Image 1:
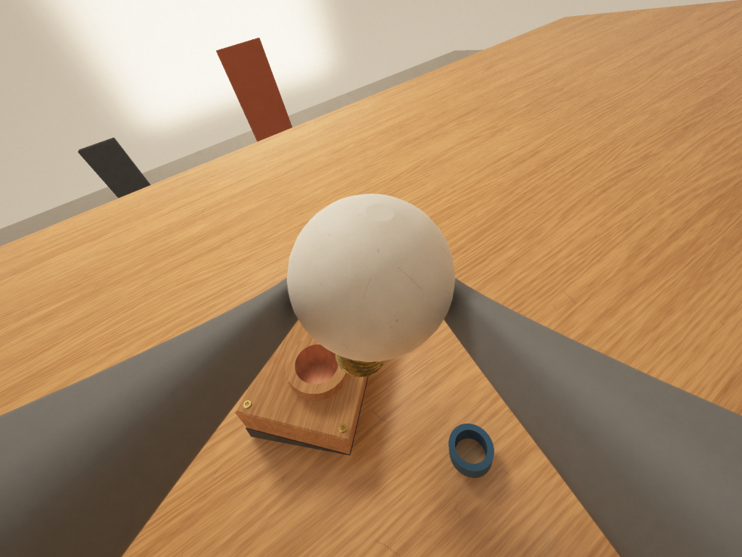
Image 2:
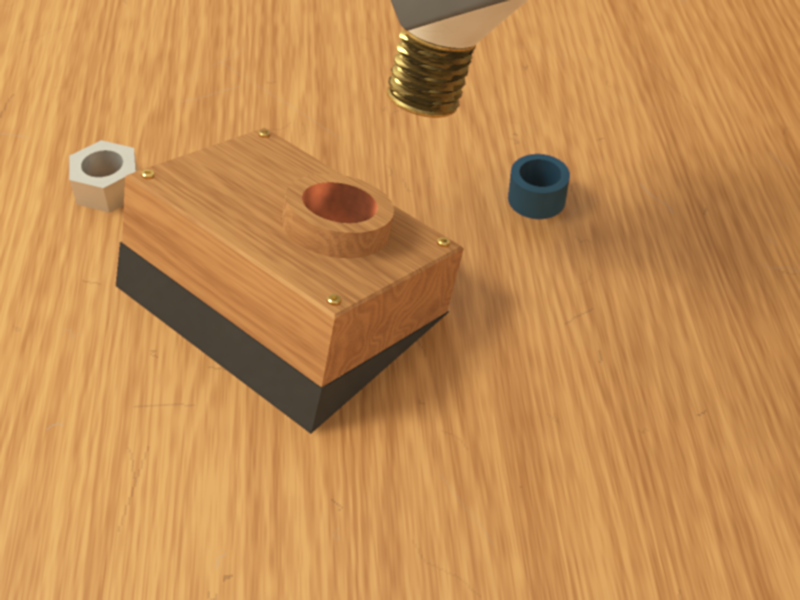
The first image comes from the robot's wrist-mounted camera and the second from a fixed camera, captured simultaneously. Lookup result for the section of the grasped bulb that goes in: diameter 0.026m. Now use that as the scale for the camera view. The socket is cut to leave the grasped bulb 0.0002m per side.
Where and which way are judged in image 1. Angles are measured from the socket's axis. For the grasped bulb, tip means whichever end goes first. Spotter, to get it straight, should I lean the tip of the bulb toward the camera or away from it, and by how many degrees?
Toward the camera, 2°
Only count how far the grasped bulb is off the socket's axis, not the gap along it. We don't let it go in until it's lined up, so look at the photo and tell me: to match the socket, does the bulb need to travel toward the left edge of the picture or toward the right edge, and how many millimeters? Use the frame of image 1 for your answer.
Toward the left edge, 24.5 mm
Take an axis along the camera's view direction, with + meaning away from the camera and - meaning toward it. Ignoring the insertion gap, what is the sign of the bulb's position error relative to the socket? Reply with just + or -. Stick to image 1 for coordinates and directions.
-
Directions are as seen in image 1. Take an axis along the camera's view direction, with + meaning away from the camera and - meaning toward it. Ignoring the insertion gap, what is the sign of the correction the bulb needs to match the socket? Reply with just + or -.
+
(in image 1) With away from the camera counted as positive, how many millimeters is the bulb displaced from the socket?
-14.5 mm
